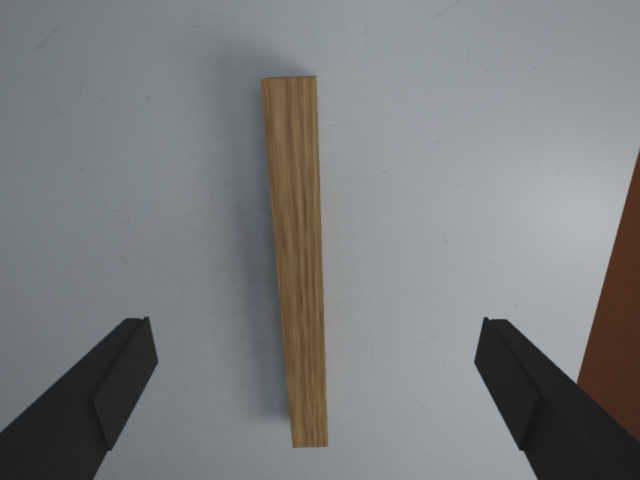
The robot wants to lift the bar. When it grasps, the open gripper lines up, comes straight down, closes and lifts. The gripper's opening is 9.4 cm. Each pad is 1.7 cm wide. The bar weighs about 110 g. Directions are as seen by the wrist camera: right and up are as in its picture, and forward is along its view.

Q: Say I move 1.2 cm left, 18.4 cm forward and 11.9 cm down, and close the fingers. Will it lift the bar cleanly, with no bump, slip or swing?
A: Yes.
